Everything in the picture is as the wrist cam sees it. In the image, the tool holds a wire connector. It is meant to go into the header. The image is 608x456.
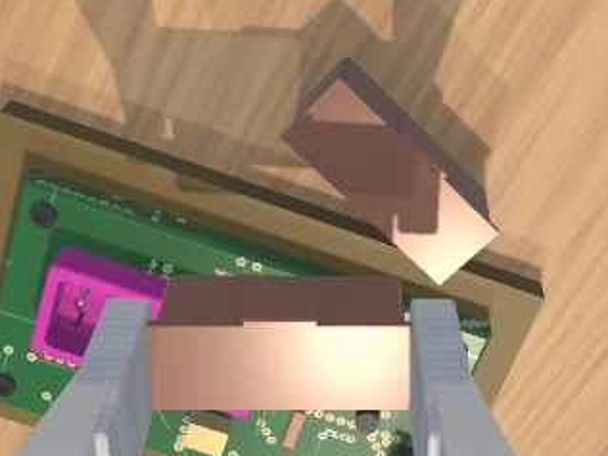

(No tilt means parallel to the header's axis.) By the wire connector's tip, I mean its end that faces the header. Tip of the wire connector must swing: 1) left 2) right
2
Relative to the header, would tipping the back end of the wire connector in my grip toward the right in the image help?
No
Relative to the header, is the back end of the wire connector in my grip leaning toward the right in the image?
Yes
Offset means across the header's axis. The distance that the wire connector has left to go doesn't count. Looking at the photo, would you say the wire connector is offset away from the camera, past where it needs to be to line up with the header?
No
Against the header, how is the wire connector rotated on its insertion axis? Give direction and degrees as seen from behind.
Anticlockwise 19°
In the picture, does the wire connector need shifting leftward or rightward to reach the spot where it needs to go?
It needs shifting leftward.
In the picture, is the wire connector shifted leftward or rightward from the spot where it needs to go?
It's shifted rightward.
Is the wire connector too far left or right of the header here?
right
